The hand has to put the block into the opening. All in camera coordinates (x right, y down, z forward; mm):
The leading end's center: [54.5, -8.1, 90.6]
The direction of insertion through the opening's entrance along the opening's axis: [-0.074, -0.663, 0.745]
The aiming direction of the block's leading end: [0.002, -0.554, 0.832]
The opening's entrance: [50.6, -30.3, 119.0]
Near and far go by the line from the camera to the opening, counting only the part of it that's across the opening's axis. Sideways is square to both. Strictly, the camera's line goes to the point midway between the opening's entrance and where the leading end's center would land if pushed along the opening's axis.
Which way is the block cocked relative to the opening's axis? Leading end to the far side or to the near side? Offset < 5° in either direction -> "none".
far side
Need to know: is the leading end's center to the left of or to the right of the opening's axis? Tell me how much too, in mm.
right, 2.6 mm
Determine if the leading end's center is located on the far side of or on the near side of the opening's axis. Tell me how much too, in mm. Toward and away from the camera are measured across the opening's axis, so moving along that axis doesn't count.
near side, 0.7 mm
